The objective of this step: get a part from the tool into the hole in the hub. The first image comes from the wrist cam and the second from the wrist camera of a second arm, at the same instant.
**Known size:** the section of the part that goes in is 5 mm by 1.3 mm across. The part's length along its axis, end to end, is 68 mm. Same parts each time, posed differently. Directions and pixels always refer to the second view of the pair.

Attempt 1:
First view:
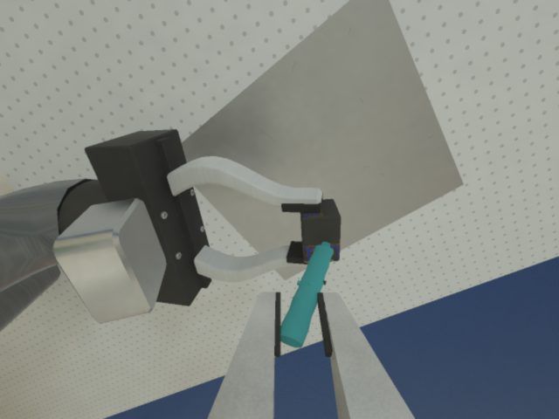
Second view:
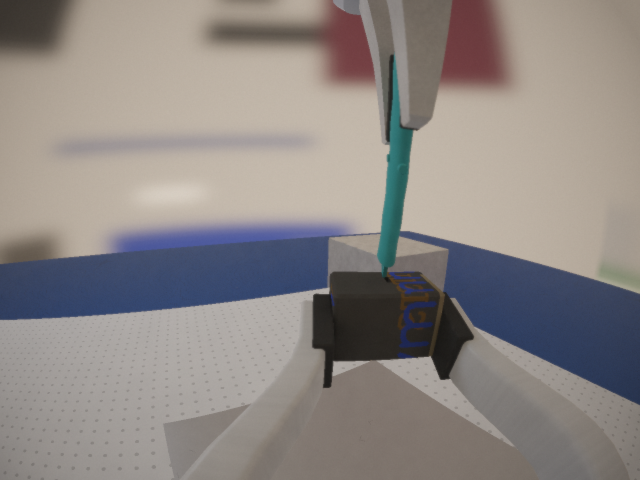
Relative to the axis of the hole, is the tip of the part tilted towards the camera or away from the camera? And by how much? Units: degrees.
away, 20°

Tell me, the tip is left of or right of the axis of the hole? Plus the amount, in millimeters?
left, 1.6 mm

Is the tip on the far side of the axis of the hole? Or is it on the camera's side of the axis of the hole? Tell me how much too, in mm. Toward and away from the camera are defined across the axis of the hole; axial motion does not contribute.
far side, 0.3 mm
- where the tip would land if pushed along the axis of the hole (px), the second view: (382, 278)

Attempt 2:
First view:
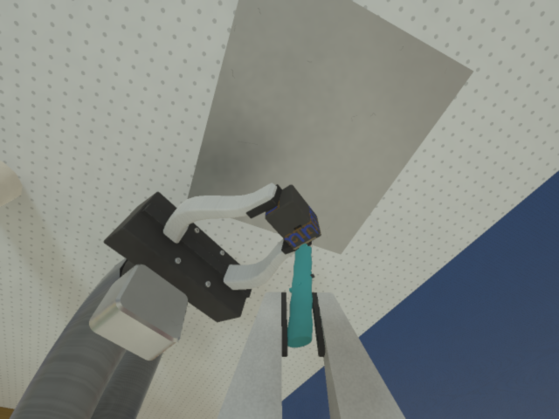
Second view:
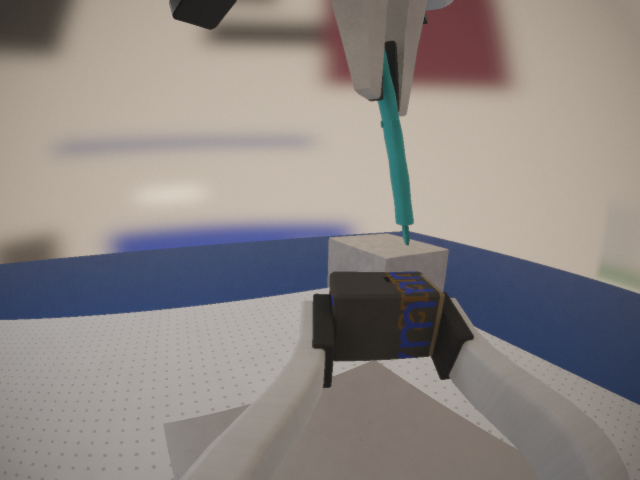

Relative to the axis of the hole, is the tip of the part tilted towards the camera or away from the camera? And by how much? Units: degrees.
away, 3°

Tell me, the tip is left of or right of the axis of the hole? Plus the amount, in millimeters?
right, 5.3 mm
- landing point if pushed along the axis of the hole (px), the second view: (403, 279)

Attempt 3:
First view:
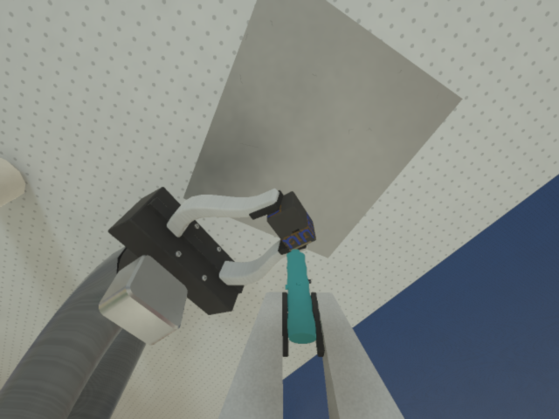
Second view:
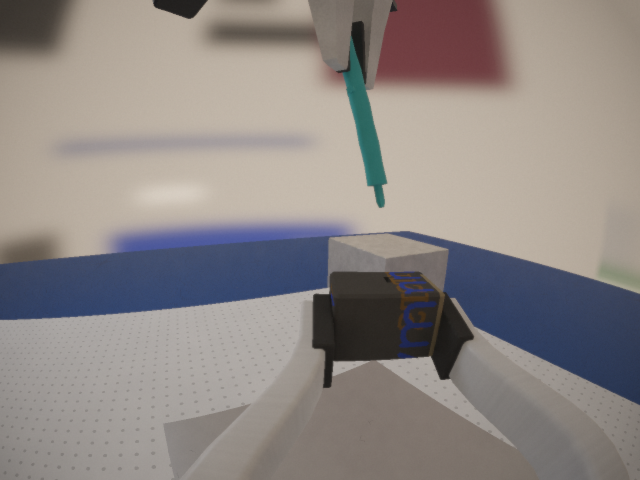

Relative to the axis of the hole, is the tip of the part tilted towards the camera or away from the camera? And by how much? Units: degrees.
towards, 3°

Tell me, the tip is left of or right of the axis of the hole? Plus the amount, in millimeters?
left, 3.4 mm
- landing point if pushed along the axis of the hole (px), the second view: (377, 279)

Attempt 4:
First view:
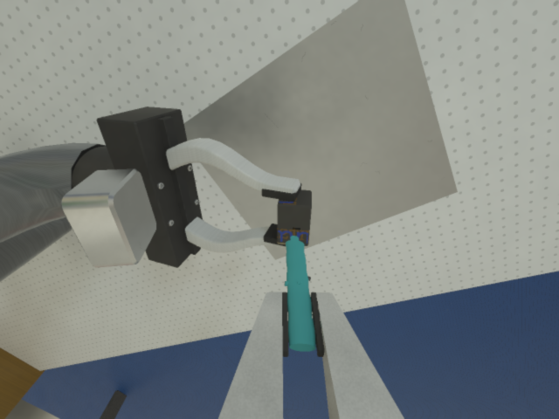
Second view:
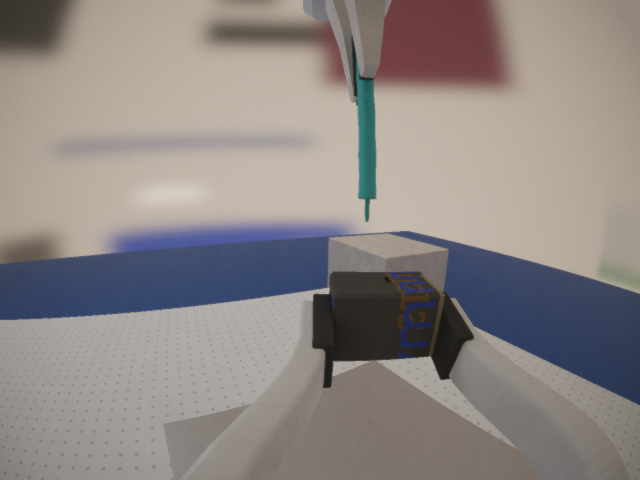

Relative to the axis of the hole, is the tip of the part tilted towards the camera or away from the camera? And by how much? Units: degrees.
towards, 6°

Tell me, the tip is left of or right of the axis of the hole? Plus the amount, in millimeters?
left, 7.9 mm

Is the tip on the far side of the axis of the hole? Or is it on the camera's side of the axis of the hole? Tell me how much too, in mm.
camera's side, 2.4 mm
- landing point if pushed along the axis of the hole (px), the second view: (363, 280)

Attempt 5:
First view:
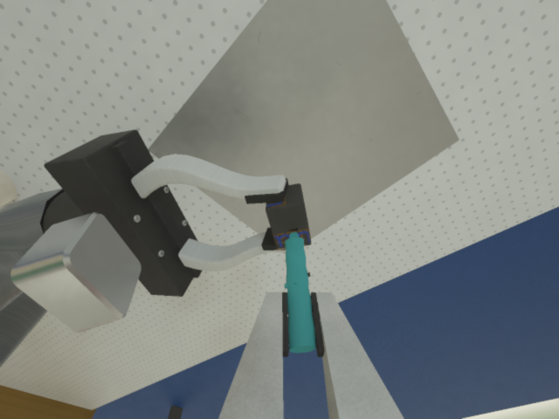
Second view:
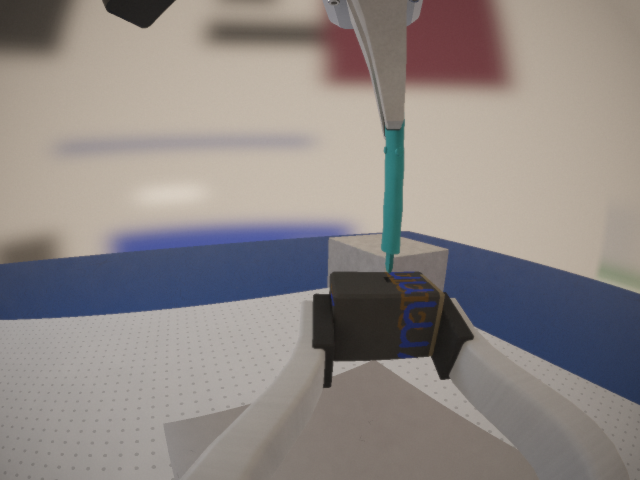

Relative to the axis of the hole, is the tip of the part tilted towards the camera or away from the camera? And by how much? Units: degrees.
0°

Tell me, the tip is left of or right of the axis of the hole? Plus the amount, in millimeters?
right, 0.1 mm

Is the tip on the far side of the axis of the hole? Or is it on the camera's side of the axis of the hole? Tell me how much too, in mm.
camera's side, 0.1 mm
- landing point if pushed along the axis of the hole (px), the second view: (387, 279)
